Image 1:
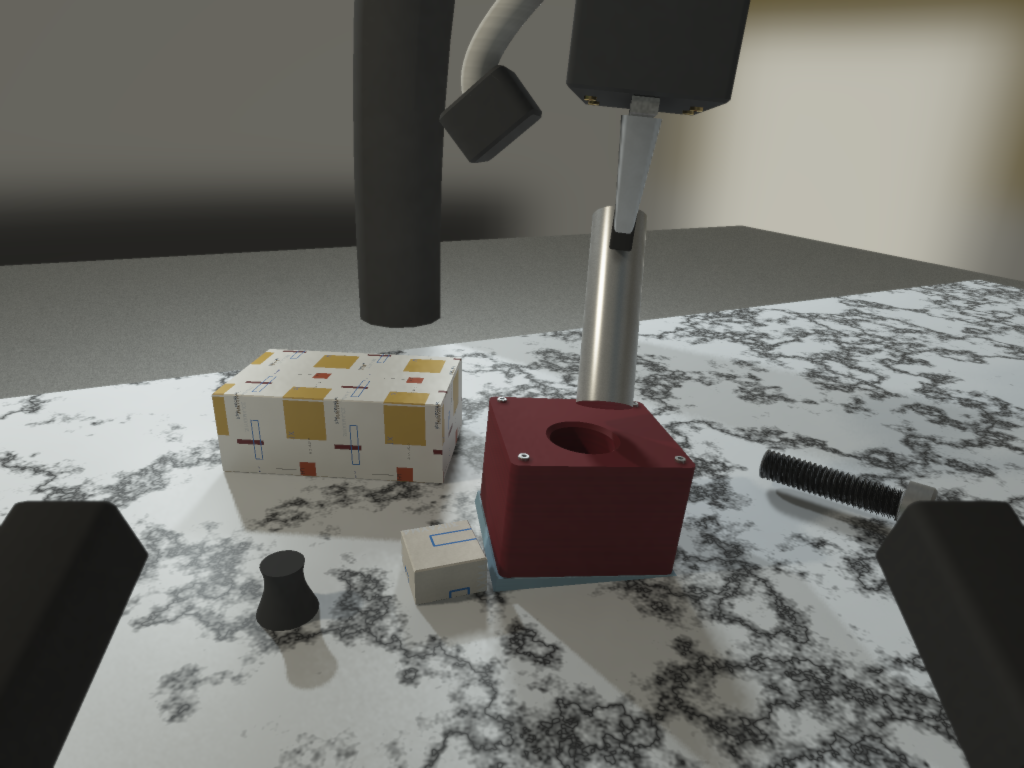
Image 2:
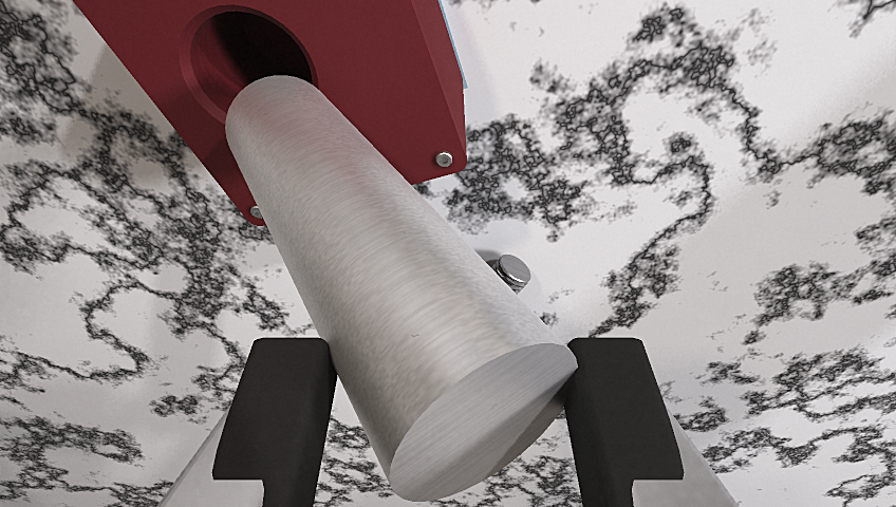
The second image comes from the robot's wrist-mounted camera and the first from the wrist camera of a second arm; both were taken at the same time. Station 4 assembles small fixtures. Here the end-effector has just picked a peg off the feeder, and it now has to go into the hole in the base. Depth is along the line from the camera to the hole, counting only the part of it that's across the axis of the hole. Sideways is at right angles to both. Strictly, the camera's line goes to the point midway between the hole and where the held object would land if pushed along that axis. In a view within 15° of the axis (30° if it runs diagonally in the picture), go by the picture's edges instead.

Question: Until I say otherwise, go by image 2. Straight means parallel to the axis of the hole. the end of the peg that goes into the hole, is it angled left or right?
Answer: left

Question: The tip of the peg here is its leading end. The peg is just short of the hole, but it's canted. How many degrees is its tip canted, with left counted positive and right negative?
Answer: +20°

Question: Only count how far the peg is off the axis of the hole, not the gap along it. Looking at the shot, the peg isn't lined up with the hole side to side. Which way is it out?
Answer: Right

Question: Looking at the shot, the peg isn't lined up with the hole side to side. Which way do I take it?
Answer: Left

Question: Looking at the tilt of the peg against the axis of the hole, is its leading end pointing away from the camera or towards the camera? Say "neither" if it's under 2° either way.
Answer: Away
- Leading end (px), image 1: (604, 405)
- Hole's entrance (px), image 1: (583, 436)
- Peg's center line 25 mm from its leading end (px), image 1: (609, 347)
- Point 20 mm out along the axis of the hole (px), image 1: (589, 392)
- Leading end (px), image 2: (283, 129)
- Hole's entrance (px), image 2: (250, 77)
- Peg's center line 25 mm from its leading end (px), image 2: (318, 180)
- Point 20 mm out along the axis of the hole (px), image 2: (221, 119)
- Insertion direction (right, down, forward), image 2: [0.00, -0.69, 0.72]
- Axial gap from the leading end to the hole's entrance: 11.9 mm
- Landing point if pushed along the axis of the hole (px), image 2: (295, 104)
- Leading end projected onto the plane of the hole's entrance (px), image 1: (600, 430)
